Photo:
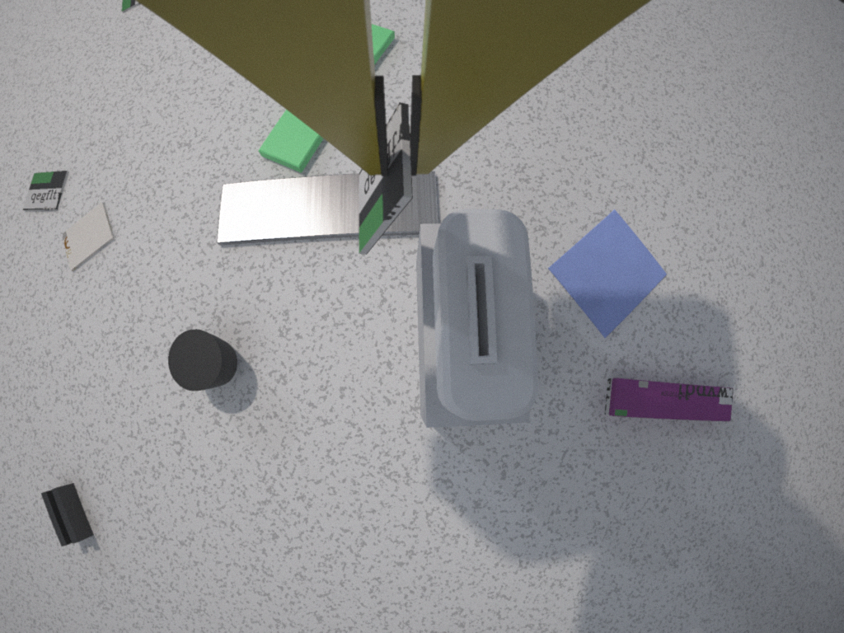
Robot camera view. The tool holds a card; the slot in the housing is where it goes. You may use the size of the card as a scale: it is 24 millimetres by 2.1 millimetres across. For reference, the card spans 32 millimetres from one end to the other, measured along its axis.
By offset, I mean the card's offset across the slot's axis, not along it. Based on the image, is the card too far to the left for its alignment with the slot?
Yes
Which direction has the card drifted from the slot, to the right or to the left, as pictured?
It has drifted to the left.
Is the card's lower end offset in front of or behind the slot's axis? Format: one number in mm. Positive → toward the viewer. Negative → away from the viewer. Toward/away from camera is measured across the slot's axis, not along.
-20.1
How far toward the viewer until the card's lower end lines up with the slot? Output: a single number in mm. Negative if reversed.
20.1
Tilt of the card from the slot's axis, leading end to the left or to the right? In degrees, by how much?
19° left
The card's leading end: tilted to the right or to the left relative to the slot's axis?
Left
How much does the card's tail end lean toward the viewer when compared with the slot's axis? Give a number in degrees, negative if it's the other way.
-9
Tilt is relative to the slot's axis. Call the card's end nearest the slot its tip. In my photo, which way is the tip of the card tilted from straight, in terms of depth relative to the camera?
Toward the camera
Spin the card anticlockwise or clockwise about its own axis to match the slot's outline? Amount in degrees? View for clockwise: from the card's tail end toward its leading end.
0°
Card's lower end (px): [362, 212]
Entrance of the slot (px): [482, 308]
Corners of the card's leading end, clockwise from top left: [359, 173], [366, 174], [366, 254], [358, 254]
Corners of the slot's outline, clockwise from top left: [474, 263], [484, 263], [489, 355], [479, 355]
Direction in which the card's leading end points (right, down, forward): [-0.39, 0.23, 0.89]
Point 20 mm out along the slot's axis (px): [498, 294]
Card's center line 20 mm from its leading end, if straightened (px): [355, 180]
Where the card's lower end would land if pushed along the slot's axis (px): [363, 216]
